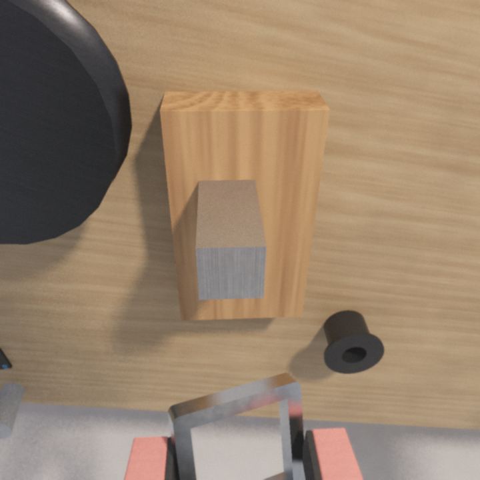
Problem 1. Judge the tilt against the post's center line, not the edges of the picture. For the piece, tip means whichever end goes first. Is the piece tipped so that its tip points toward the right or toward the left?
Its tip points toward the left.

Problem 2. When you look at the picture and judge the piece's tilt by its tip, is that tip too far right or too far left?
The tip is too far left.

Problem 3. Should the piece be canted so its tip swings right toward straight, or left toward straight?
Right

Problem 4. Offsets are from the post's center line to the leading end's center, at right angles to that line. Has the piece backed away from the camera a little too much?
Yes

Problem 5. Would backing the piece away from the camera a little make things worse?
Yes

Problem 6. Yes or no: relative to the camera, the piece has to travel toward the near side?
Yes

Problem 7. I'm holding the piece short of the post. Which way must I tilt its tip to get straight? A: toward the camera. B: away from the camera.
A

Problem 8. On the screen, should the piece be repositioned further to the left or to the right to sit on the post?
It should be repositioned further to the right.

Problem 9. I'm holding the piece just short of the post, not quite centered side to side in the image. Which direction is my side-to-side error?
Leftward.

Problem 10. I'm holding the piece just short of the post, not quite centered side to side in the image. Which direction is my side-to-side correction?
Rightward.
